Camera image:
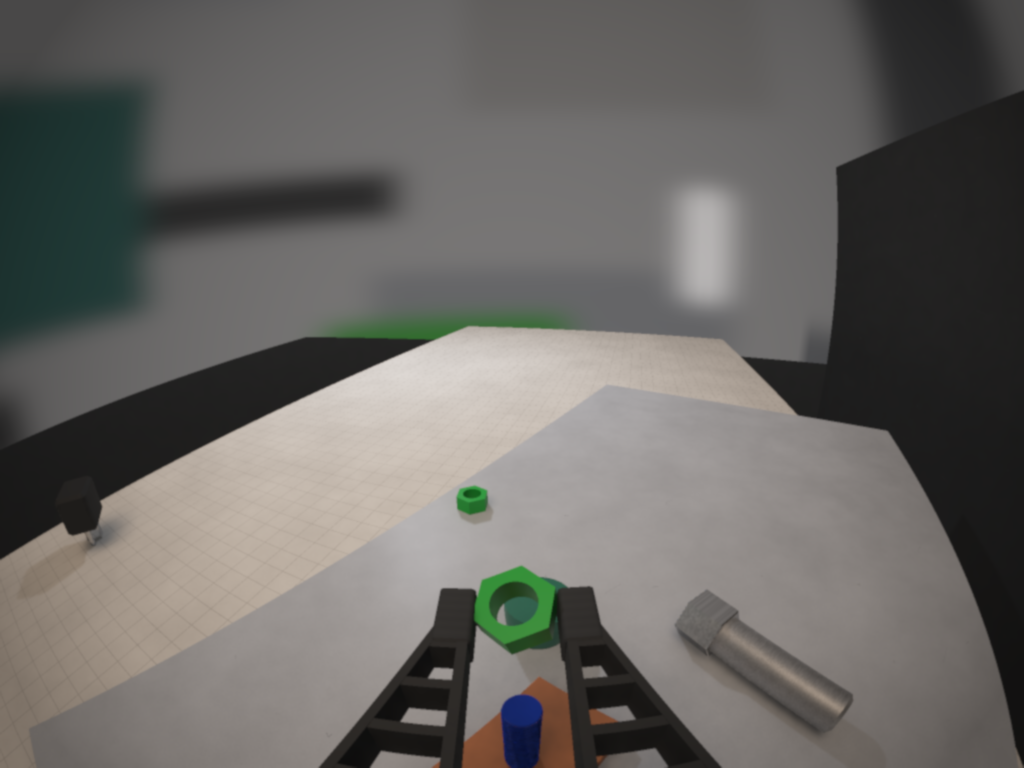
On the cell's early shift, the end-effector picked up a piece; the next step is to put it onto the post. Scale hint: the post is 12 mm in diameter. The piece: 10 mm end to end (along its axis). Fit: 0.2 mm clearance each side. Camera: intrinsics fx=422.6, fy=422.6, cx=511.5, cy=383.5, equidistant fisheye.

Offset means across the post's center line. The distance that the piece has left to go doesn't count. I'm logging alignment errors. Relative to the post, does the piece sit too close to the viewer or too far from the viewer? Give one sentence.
It sits too far from the viewer.
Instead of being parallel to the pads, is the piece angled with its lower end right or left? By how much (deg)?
right, 9°
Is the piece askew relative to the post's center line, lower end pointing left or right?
right
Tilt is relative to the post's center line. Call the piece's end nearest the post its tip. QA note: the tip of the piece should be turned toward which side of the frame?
Left
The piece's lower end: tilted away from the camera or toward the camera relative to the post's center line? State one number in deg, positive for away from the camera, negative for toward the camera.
+21
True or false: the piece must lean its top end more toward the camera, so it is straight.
False
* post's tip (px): (521, 709)
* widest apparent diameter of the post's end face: 42 px
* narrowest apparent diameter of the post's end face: 33 px
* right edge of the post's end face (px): (542, 709)
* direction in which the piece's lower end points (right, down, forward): [0.17, 0.78, 0.60]
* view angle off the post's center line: 29°
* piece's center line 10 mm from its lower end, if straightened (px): (520, 591)
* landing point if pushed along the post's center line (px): (520, 667)
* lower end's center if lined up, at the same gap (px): (522, 663)
